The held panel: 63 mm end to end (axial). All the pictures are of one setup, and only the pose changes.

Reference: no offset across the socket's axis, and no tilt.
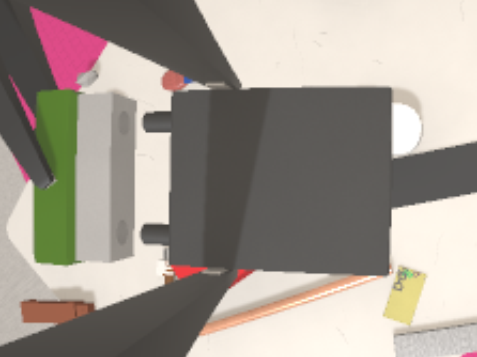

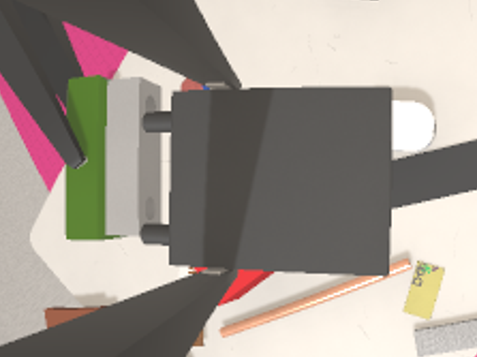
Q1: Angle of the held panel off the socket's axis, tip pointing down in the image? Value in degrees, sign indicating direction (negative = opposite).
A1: -2

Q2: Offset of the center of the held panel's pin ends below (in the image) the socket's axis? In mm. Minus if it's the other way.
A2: 6

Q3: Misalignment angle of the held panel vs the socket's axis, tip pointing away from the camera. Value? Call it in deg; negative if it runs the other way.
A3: -2

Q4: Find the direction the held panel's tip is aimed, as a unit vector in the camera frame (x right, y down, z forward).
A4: [-0.97, -0.03, 0.25]

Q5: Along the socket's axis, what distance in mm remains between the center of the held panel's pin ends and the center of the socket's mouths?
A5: 3 mm

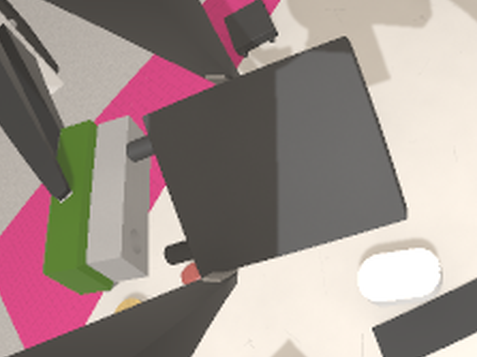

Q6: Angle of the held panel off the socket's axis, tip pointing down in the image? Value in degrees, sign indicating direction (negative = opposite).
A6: 6

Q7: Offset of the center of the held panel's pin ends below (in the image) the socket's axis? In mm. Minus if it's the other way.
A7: 4

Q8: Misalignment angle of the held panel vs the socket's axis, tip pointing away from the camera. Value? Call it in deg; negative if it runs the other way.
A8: 5

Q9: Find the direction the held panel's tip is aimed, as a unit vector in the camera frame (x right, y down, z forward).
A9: [-0.90, 0.29, 0.33]

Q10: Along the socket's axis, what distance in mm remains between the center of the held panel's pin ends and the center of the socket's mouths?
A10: 4 mm
